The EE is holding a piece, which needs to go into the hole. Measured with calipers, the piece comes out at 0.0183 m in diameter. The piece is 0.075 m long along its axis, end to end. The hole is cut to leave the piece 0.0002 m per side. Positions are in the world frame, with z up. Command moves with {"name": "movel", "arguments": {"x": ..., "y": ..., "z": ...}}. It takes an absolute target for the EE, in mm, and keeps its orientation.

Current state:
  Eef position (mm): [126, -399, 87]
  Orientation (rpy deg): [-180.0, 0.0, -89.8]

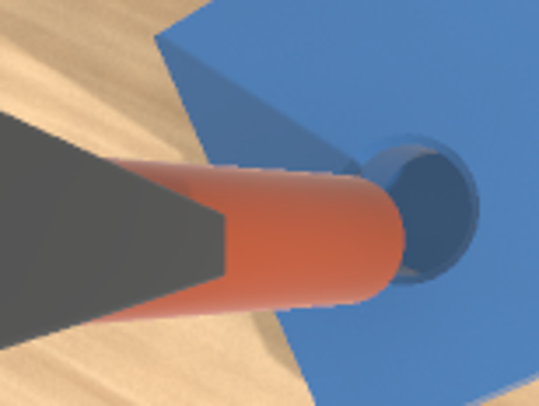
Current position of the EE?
[126, -399, 87]
